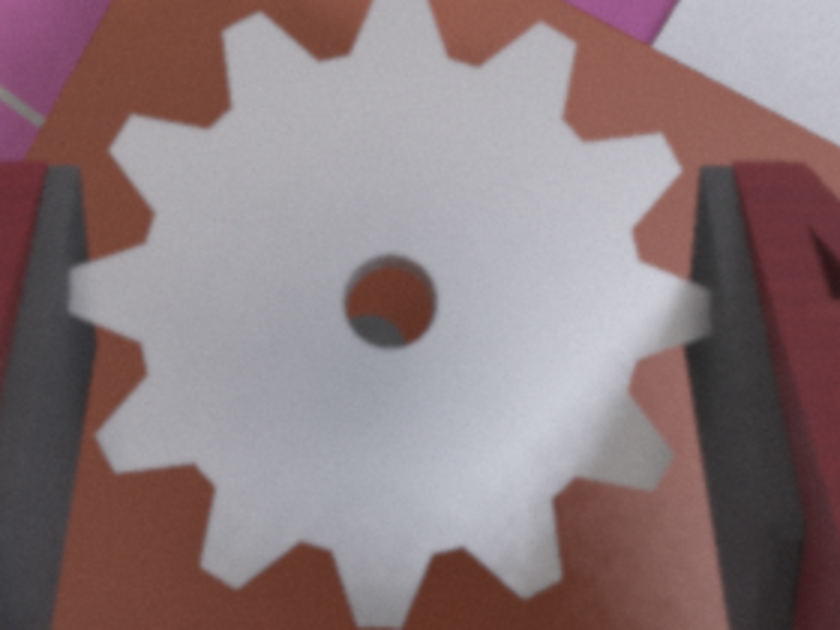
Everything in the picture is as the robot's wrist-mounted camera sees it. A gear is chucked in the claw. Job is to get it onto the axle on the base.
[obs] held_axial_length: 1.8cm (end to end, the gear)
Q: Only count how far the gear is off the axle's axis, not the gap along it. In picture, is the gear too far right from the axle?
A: Yes

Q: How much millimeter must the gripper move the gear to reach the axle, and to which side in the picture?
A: 1 mm to the left

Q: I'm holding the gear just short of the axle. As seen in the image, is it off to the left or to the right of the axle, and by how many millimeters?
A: To the right, 1 mm

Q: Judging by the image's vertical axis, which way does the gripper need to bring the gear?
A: Down

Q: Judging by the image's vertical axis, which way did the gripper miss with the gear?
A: Up

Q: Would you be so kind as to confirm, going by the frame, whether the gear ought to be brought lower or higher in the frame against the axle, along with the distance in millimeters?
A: Lower, 3 mm
